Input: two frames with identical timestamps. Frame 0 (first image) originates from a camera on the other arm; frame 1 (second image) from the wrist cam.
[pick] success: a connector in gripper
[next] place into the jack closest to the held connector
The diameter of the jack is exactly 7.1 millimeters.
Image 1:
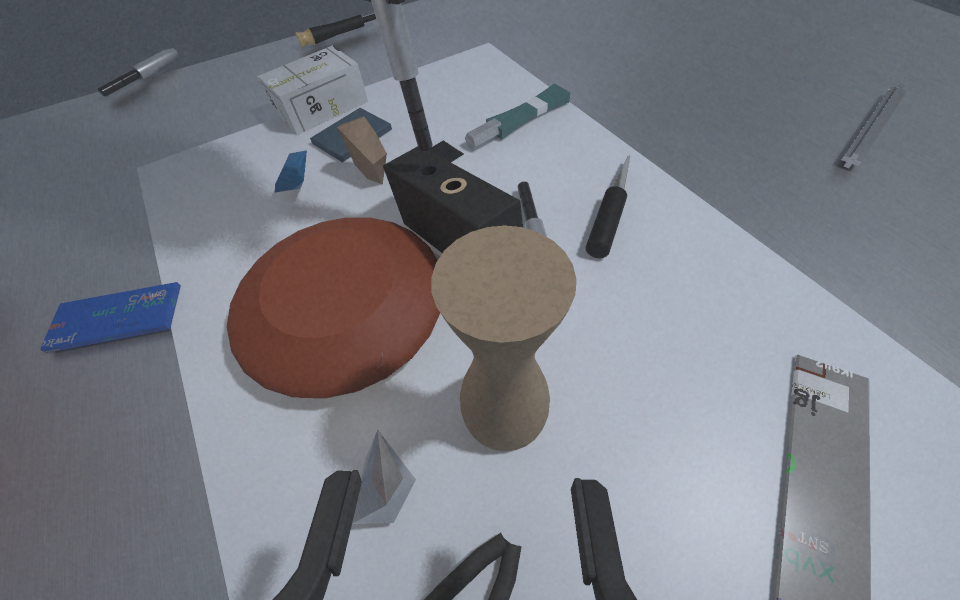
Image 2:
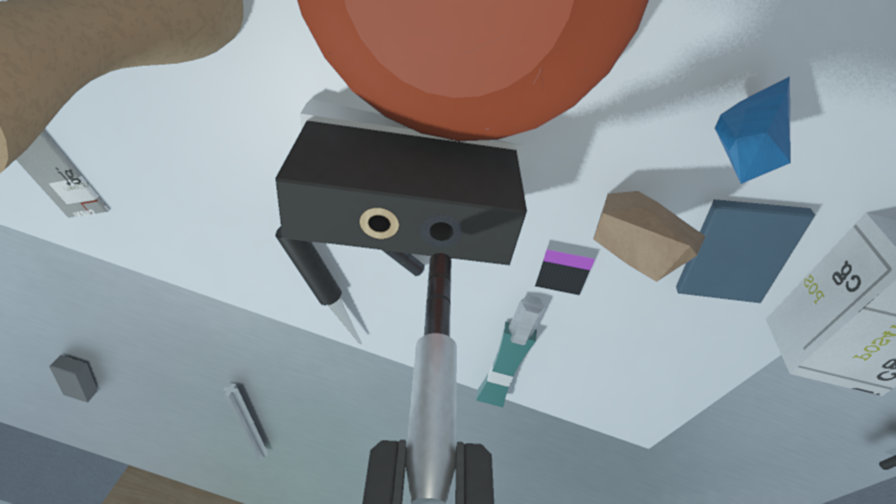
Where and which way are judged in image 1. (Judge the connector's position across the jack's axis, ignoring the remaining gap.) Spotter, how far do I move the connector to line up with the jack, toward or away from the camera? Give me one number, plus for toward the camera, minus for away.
+1.1 mm

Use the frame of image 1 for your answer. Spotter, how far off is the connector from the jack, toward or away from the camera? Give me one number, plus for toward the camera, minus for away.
-1.1 mm

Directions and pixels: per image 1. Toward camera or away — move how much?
1.1 mm toward the camera.

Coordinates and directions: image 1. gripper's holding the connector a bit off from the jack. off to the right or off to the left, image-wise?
to the right

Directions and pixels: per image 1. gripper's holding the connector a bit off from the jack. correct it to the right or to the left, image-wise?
to the left
